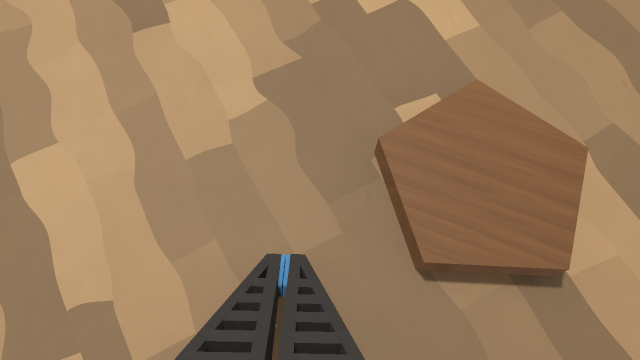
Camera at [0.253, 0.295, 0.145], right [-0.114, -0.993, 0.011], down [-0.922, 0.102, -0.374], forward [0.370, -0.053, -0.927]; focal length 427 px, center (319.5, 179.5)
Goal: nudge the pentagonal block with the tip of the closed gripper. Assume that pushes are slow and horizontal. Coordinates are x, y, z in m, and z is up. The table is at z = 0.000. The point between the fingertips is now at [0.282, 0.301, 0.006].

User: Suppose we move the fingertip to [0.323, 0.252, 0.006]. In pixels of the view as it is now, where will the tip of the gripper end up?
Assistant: [410, 134]

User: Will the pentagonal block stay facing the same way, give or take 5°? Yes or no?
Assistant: No
